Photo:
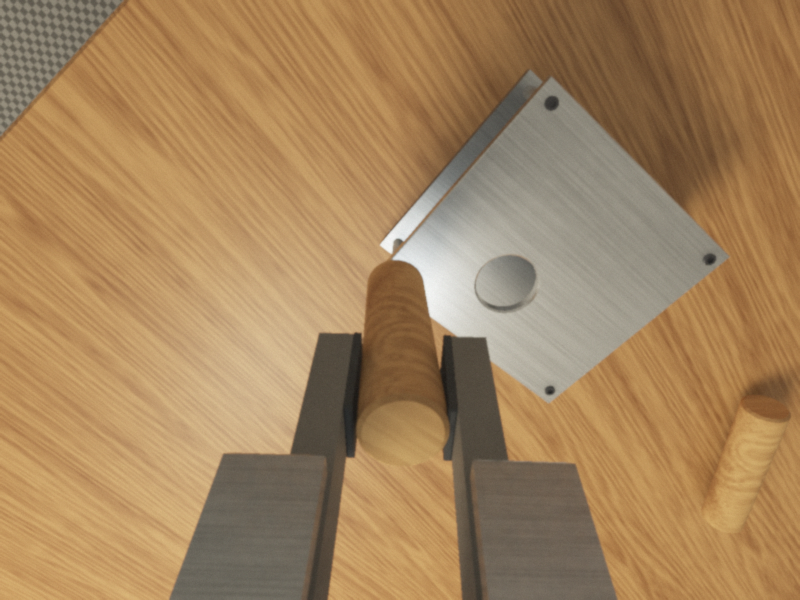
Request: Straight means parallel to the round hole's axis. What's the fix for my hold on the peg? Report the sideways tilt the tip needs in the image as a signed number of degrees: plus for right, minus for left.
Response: 3°
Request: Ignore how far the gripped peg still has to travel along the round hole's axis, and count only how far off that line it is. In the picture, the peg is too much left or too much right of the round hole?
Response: Too much left
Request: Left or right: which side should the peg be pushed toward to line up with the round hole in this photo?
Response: right
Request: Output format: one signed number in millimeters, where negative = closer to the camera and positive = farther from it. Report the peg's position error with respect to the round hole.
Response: -10
